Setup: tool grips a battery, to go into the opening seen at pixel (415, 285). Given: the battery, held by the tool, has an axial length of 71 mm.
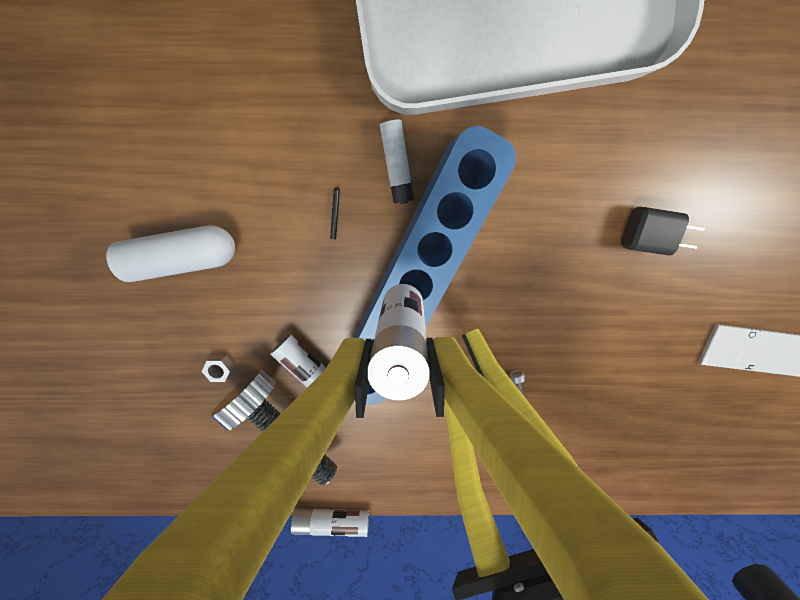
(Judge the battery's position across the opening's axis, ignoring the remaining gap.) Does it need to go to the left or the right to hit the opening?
right
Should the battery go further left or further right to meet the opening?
right
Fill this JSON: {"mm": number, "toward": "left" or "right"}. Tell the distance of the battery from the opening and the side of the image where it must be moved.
{"mm": 9, "toward": "right"}
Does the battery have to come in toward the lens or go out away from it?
out
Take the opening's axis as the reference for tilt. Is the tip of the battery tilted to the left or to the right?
The tip is tilted to the right.
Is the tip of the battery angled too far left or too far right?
Too far right
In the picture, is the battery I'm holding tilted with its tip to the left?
No
